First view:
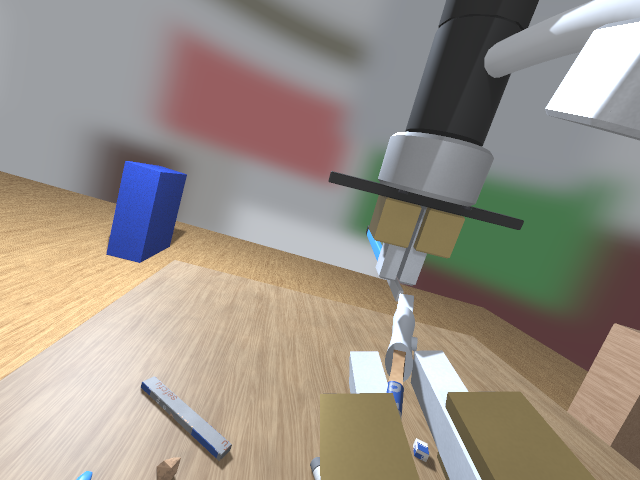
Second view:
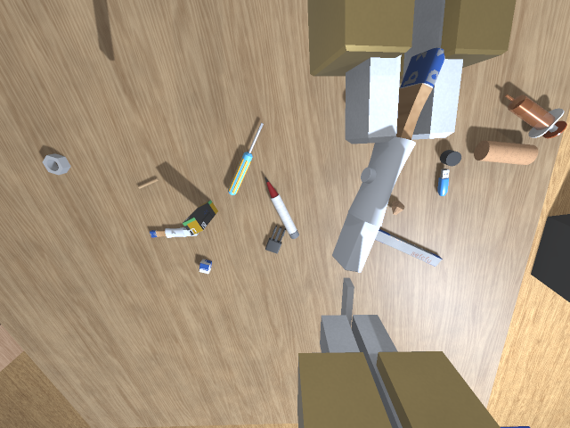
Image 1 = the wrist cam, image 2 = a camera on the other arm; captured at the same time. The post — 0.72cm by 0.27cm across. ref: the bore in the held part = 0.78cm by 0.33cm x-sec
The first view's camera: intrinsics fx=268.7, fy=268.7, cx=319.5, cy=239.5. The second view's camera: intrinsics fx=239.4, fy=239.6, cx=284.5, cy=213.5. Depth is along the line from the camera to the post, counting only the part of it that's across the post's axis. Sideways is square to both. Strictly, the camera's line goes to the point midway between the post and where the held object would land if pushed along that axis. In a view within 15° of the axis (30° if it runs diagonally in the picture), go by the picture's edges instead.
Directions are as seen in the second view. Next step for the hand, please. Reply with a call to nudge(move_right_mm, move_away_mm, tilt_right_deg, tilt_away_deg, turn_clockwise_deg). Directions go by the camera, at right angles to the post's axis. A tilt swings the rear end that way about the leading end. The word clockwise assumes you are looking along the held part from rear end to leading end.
nudge(1.7, 0.5, -16, -6, 14)
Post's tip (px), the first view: [399, 296]
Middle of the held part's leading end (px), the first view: [406, 304]
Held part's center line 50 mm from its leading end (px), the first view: [398, 362]
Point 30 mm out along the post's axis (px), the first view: [413, 327]
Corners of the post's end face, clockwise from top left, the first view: [399, 290], [403, 291], [399, 302], [395, 301]
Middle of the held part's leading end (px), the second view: [345, 263]
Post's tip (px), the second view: [348, 282]
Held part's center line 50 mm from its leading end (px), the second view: [394, 140]
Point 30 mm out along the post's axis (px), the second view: [354, 212]
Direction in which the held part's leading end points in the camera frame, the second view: [-0.29, 0.93, 0.23]
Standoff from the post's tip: 8.4 mm
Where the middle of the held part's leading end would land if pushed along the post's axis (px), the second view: [344, 282]
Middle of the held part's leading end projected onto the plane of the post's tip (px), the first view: [402, 297]
